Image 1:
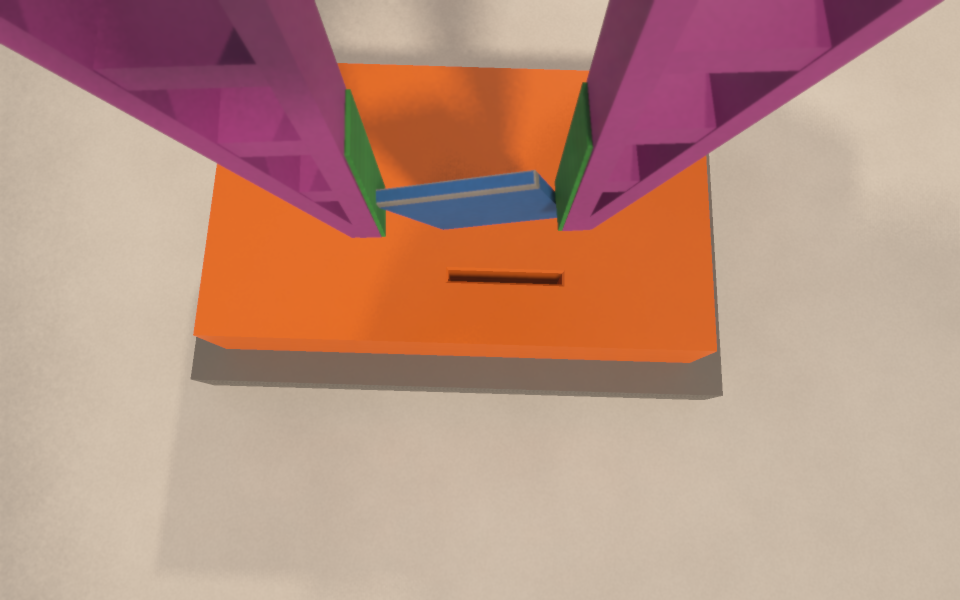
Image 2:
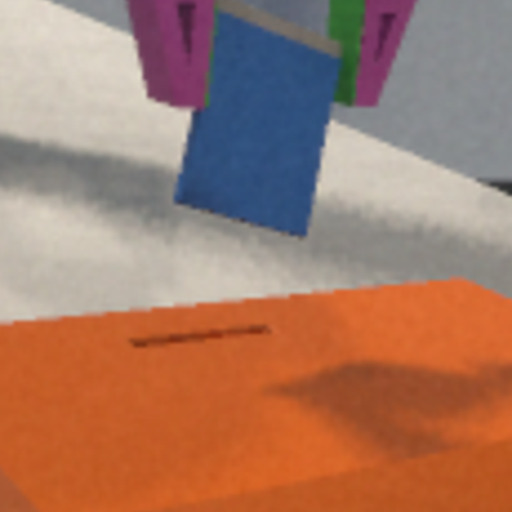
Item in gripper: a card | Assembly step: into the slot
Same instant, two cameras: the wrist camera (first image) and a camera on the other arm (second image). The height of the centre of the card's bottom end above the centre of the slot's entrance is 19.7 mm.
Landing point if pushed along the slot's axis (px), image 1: (500, 250)
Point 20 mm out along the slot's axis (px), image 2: (216, 210)
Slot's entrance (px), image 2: (205, 335)
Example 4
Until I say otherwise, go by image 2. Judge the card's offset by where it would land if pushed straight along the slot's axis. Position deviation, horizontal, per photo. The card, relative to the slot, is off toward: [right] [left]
Right
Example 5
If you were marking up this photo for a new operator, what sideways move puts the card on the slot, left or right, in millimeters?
Left, 3.9 mm
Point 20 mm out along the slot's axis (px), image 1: (509, 247)
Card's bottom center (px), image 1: (504, 217)
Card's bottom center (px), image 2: (241, 221)
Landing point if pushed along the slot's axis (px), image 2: (229, 346)
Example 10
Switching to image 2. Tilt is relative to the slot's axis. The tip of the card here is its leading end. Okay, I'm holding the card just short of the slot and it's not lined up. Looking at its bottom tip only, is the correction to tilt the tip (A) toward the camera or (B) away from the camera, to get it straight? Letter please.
B
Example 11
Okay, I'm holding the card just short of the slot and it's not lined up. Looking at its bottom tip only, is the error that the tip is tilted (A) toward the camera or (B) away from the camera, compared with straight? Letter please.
A
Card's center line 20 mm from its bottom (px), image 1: (474, 201)
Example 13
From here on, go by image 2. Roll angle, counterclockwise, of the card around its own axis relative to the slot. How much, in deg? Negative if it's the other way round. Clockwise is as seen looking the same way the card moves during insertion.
4
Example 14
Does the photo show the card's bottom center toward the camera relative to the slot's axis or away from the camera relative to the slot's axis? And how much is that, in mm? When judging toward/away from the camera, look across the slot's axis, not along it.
Toward, 4.4 mm
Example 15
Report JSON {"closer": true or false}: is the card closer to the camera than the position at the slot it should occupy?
{"closer": true}
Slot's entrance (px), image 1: (505, 276)
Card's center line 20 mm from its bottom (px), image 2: (268, 94)
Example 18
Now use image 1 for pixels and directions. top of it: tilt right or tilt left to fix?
right
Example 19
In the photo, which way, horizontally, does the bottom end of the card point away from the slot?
Right
